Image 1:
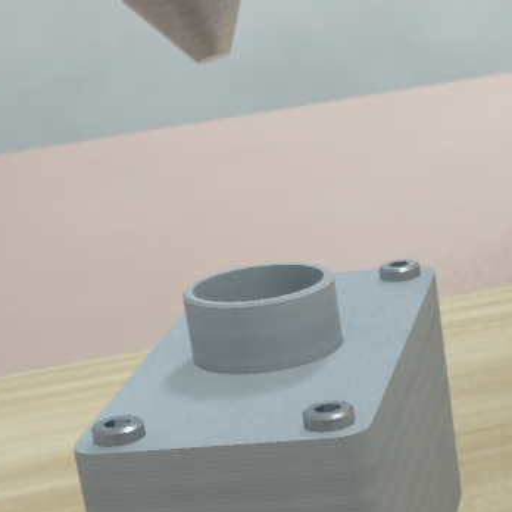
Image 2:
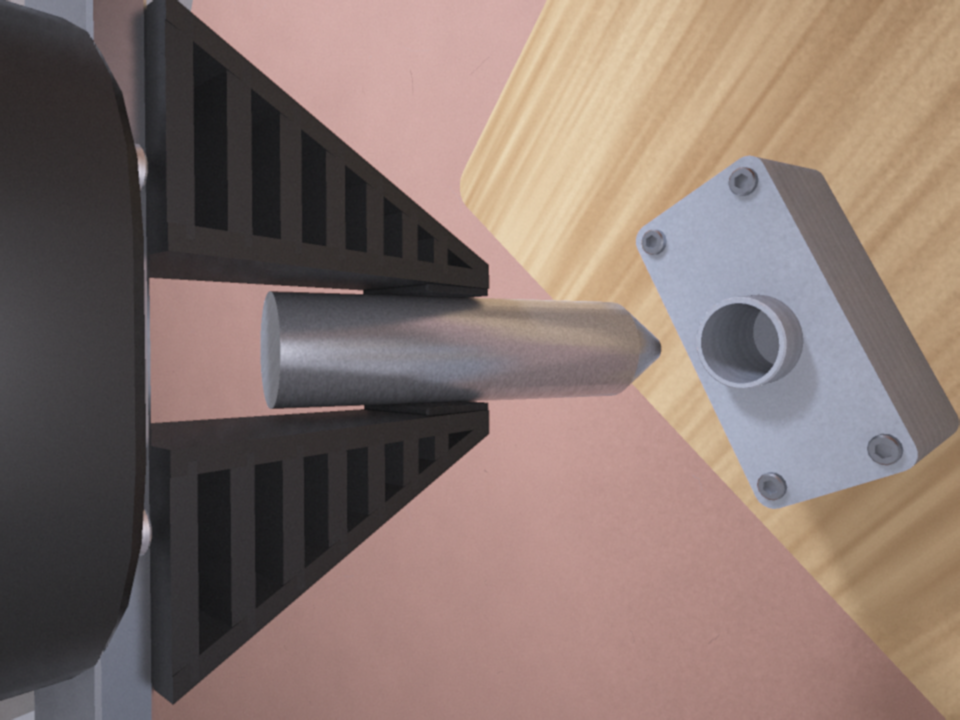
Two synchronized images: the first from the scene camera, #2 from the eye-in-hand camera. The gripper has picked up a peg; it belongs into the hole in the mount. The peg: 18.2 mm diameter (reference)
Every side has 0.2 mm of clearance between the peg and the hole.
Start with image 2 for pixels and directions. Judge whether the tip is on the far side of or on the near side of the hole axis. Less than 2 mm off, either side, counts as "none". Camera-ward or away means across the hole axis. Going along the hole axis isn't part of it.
Far side

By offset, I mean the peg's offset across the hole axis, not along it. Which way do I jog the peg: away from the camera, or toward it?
toward

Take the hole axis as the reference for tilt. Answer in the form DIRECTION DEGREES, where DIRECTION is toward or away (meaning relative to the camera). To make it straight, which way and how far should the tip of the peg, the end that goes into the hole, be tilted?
away 18

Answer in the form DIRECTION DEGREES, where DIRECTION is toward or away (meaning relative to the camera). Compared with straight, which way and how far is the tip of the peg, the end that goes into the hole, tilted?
toward 18
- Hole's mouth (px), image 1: (258, 282)
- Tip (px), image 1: (213, 58)
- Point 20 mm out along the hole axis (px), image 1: (236, 142)
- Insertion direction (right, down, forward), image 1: [0.09, 0.93, 0.35]
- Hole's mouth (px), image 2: (738, 343)
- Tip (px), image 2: (653, 348)
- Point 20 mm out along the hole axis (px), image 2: (695, 352)
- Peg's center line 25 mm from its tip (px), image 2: (547, 349)
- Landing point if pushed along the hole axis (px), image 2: (725, 335)
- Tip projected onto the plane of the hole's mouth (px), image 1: (248, 277)

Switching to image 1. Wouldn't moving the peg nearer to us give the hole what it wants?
Yes

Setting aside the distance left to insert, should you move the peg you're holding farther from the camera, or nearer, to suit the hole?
Nearer
